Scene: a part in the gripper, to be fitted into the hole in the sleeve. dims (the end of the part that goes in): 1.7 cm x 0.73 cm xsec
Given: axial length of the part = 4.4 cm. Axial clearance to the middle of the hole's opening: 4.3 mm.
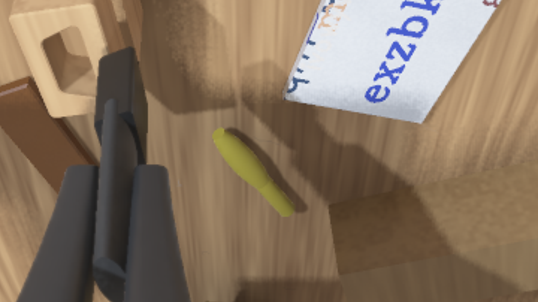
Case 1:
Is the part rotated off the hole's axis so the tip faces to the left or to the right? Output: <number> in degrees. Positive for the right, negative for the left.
-2
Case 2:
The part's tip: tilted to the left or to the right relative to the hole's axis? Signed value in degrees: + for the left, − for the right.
+2
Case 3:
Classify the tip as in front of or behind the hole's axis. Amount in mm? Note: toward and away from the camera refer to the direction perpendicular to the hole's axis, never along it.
2.8 mm in front
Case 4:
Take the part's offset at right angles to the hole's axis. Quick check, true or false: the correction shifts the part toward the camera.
False
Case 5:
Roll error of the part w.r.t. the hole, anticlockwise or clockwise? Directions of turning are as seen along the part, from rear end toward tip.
clockwise
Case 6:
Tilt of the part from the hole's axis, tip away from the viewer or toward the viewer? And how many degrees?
6° toward
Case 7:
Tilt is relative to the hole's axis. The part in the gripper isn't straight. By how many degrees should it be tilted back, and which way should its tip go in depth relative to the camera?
6°, tip away from the camera
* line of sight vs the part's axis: 47°
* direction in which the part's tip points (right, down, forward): [-0.01, -0.84, 0.54]
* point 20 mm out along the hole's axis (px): (58, 137)
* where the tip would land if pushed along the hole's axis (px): (124, 63)
